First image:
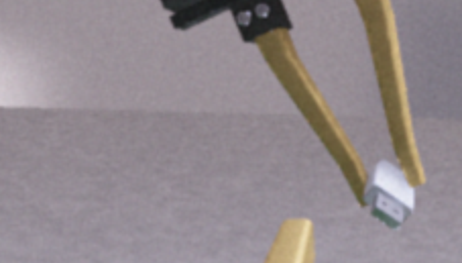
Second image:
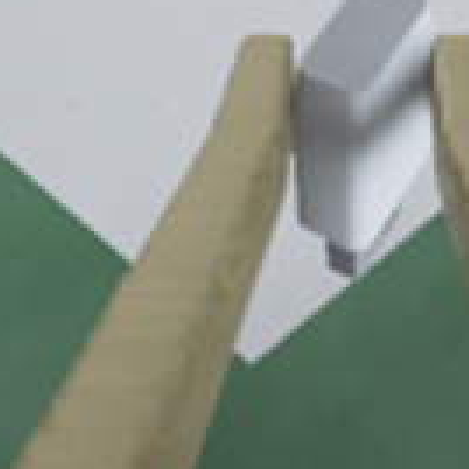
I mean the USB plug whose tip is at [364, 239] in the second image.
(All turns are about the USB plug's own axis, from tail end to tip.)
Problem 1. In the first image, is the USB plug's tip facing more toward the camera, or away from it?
Toward

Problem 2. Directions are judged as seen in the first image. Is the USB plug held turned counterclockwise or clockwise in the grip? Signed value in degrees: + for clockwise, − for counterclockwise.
-29

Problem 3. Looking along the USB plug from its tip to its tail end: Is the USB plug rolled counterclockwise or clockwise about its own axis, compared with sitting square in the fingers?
Counterclockwise

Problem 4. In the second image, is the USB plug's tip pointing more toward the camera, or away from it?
Away
